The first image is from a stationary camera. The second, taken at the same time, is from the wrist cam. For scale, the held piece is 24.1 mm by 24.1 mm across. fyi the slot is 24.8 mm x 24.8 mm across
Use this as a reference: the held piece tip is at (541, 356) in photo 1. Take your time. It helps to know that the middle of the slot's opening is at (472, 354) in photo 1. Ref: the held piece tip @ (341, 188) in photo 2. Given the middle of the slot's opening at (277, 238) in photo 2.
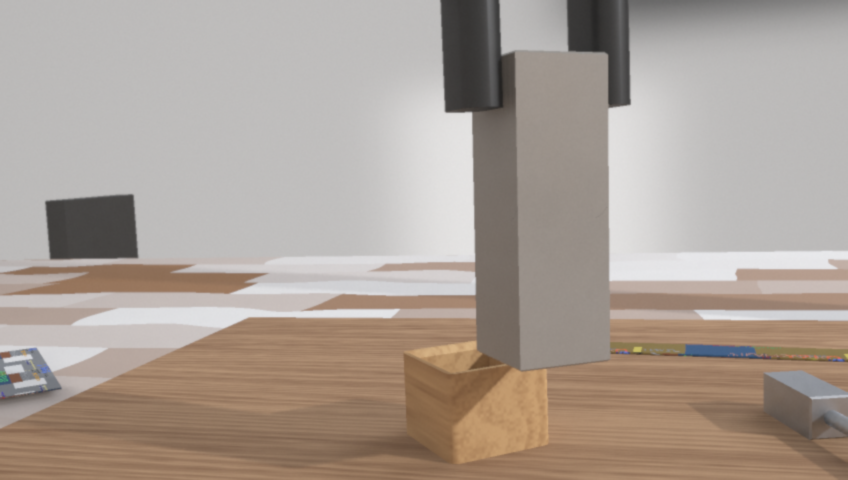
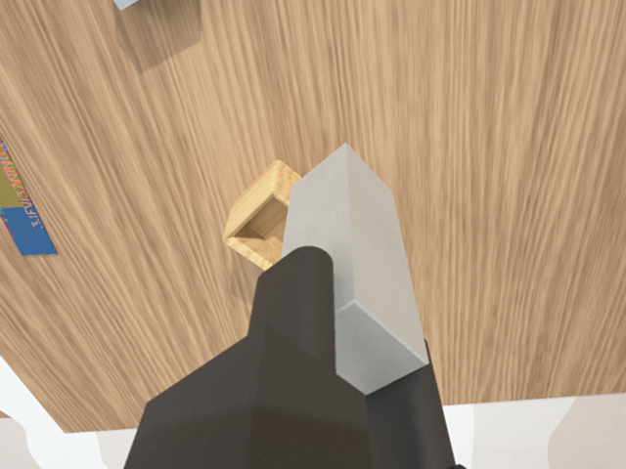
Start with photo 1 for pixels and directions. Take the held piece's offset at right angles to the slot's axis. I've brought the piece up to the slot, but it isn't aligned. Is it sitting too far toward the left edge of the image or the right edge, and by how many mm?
The right edge, 18.1 mm
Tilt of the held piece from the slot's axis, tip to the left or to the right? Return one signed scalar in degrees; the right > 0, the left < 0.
-1
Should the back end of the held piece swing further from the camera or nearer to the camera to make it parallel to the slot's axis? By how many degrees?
1° nearer
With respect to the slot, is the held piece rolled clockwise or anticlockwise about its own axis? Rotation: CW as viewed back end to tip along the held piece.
Clockwise
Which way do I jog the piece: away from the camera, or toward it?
away
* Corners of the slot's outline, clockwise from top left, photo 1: (415, 352), (488, 341), (532, 357), (454, 370)
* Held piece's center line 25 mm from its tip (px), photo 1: (539, 256)
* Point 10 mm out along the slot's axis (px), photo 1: (471, 320)
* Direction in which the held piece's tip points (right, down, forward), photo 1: [0.03, 1.00, 0.08]
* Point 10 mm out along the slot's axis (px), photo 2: (275, 254)
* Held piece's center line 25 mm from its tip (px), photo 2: (343, 230)
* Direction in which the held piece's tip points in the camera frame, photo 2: [0.04, -0.57, 0.82]
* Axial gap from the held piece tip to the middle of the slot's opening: 6.6 mm
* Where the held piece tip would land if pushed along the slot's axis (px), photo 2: (341, 179)
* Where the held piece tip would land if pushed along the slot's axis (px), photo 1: (541, 382)
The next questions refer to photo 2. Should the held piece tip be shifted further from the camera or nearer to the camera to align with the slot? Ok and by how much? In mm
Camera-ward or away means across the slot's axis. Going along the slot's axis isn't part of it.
27.1 mm further
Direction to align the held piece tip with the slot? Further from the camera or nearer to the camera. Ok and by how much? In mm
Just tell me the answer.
27.1 mm further
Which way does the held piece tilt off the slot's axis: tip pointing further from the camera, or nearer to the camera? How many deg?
0°
